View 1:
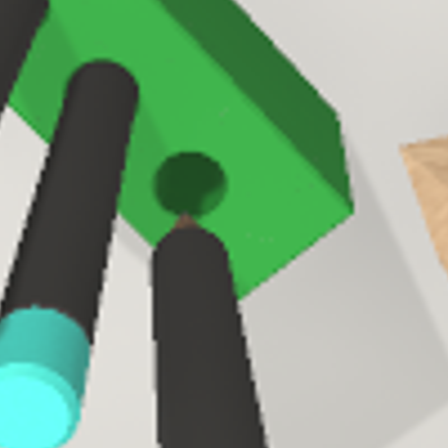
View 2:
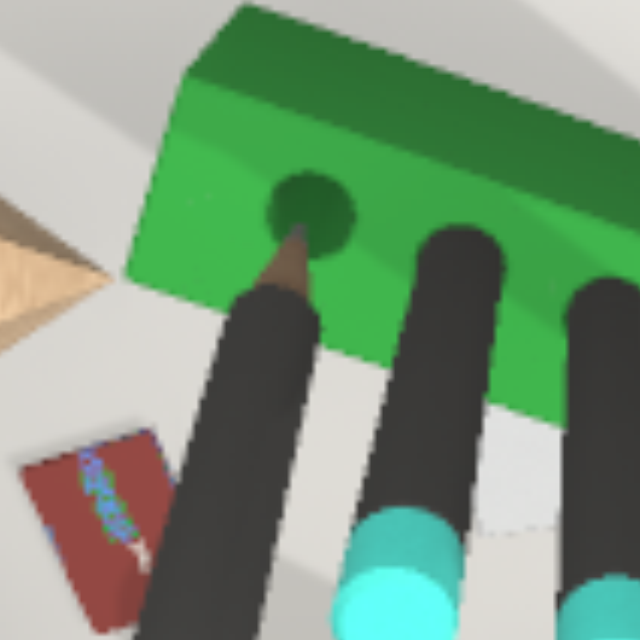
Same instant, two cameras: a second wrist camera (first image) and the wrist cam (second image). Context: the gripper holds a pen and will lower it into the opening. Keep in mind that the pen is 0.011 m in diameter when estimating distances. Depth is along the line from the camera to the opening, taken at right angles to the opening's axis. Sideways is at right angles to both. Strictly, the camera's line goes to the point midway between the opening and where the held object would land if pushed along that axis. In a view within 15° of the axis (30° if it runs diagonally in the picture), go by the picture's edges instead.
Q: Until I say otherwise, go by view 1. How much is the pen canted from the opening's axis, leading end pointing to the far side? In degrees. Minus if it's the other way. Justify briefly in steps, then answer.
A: If it were straight, the pen would be seen about 25° from end-on
It's seen about 17° from end-on
Its back end leans 25 - 17 = 8° to the near side, so its leading end points to the far side
=> +8

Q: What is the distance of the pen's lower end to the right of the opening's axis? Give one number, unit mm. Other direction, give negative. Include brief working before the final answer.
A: Leading end at [183, 215], opening at [190, 186]
Gap along the axis ≈ 8.1 mm
Pushed straight in, it lands at [185, 193]
Its miss has a component of 3.7 px left
Scale that way ≈ 6.31 px/mm
Offset = 3.7 / 6.31 = 0.6 mm
=> -0.6

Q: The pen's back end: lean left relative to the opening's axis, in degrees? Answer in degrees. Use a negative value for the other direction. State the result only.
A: -3
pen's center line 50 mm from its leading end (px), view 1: [198, 332]
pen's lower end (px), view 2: [300, 226]
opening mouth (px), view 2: [309, 217]
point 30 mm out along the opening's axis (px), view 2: [272, 301]
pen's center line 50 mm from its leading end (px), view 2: [239, 460]
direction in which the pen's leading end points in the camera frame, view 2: [-0.06, -0.56, 0.83]
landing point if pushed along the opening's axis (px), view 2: [309, 206]

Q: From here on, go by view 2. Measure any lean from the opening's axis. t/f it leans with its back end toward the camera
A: false

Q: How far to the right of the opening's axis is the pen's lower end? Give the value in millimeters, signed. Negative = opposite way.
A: -0.6
